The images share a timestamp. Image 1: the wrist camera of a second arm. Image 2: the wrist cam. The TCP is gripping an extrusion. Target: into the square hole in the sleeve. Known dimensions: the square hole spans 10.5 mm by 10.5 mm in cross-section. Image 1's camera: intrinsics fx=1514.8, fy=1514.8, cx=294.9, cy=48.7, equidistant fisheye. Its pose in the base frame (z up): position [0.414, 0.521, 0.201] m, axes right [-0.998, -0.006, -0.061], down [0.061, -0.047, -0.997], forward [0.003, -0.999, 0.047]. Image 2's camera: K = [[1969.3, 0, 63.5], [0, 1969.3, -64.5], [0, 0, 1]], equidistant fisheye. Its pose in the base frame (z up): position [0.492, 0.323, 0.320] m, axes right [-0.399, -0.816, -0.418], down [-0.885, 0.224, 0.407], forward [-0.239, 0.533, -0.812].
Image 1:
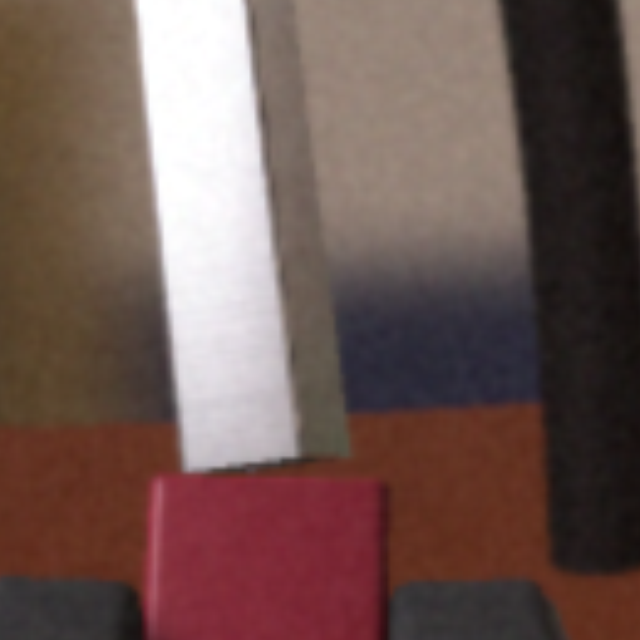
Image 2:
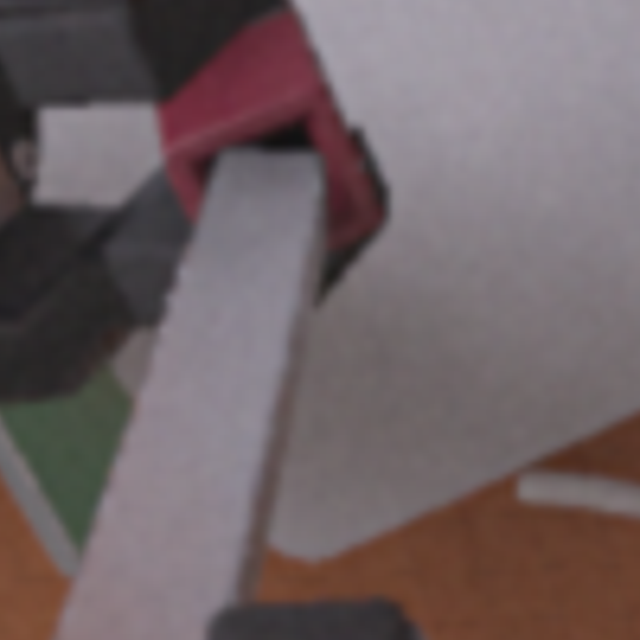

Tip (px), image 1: (268, 465)
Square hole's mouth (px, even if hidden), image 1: (273, 502)
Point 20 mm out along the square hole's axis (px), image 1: (281, 256)
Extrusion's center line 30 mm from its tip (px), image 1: (225, 87)
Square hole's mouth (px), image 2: (275, 190)
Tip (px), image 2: (272, 202)
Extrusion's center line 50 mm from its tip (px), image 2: (198, 484)
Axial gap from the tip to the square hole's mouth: 2.8 mm
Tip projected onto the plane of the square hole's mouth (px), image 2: (268, 188)
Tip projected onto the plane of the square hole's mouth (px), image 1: (267, 500)
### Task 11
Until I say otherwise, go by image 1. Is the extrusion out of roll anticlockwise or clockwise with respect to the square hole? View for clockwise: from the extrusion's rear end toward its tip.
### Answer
Clockwise
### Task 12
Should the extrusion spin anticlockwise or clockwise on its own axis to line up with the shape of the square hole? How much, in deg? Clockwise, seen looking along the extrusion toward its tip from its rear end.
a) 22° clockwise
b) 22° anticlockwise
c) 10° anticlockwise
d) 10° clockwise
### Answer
b
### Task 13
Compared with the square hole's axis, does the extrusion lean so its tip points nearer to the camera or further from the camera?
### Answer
Further
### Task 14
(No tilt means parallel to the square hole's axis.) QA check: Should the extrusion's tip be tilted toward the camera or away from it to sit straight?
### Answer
The tip should be tilted 10° toward the camera.
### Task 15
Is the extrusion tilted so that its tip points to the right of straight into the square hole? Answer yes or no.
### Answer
yes
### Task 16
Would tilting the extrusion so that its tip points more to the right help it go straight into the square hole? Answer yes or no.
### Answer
no
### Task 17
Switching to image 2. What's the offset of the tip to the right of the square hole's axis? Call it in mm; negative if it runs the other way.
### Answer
-0.6
